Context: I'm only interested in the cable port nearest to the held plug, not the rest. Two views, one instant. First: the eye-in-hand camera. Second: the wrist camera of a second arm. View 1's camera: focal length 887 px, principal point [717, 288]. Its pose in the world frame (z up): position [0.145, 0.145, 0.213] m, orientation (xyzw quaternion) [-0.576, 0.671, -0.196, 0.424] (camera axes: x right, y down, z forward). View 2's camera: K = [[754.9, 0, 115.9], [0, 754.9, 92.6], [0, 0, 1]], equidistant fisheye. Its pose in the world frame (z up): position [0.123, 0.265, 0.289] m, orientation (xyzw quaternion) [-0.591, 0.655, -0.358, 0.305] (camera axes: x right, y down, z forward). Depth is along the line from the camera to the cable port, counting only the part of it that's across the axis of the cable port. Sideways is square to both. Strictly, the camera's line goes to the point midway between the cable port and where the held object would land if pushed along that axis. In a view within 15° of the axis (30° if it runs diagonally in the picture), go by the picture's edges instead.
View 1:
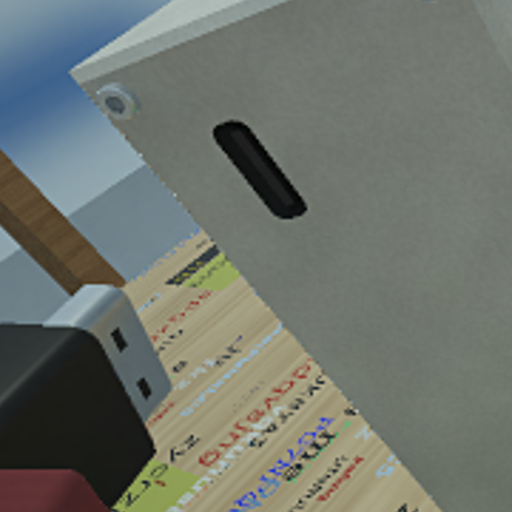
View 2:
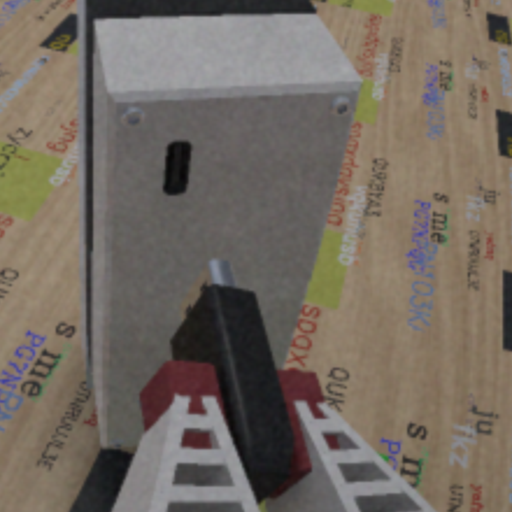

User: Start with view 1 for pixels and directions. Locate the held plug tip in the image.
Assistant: [129, 340]

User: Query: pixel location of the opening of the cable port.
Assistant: [260, 171]

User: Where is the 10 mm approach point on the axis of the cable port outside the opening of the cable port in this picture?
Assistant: [229, 208]

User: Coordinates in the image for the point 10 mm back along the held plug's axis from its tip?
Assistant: [72, 401]

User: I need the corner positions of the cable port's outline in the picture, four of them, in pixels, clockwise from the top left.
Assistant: [206, 129], [240, 116], [312, 211], [279, 222]

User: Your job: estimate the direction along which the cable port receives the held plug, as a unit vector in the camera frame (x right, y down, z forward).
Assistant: [0.02, -0.61, 0.79]

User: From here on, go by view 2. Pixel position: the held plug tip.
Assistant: [205, 286]

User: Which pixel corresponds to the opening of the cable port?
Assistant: [177, 168]

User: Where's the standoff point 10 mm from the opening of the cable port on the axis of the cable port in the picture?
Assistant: [185, 196]

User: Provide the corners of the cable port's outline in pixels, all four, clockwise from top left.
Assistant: [166, 141], [192, 140], [186, 194], [162, 195]

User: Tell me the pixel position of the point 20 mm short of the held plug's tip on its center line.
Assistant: [221, 364]

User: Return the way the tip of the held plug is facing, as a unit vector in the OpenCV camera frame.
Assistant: [-0.07, -0.53, 0.84]

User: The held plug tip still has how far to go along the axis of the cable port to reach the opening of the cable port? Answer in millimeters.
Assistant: 35.9 mm

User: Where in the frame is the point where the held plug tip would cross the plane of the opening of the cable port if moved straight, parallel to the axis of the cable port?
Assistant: [174, 173]

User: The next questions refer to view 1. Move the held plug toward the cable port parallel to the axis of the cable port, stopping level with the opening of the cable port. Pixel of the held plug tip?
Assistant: [264, 180]

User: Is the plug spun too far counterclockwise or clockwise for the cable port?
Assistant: Clockwise

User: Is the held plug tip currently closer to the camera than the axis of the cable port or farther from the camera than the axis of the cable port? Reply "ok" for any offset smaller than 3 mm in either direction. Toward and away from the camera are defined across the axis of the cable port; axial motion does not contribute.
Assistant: ok
